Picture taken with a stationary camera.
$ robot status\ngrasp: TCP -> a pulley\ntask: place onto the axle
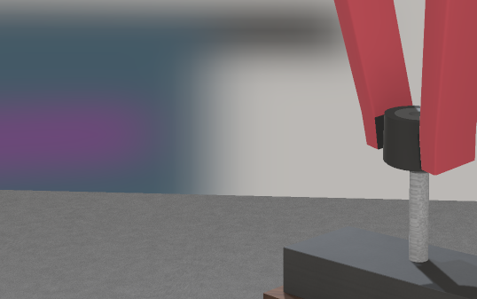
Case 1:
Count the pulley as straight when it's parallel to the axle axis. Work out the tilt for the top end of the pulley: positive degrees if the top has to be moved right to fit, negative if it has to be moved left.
-2°
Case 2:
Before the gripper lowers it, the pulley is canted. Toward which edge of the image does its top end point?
Right
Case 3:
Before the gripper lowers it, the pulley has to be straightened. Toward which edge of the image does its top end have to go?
Left
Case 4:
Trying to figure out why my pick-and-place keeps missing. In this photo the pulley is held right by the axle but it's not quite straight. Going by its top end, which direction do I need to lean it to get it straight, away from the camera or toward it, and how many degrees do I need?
Away from the camera, 8°
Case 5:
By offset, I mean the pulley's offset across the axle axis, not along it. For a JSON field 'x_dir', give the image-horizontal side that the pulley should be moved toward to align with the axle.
right
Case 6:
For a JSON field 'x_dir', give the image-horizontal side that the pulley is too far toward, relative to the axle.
left
